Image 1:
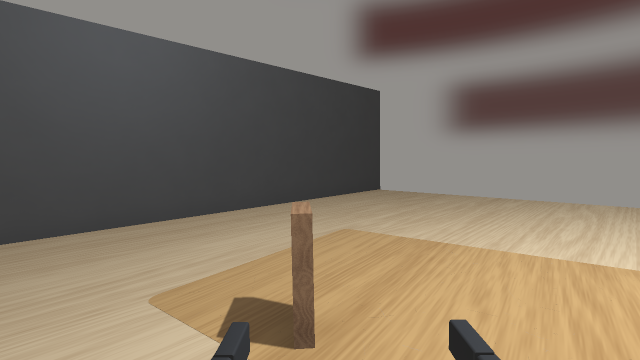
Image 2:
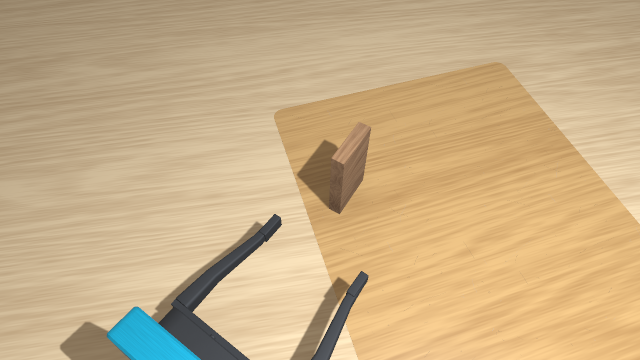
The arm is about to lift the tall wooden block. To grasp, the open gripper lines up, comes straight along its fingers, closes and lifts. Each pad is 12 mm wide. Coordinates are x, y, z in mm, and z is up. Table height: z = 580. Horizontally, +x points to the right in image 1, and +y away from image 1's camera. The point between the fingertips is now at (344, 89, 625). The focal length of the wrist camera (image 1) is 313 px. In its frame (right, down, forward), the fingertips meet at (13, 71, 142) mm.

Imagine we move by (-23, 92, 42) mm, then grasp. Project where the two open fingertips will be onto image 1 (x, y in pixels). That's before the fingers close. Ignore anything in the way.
(244, 211) and (366, 209)

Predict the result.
It's held firmly, and lifts cleanly.
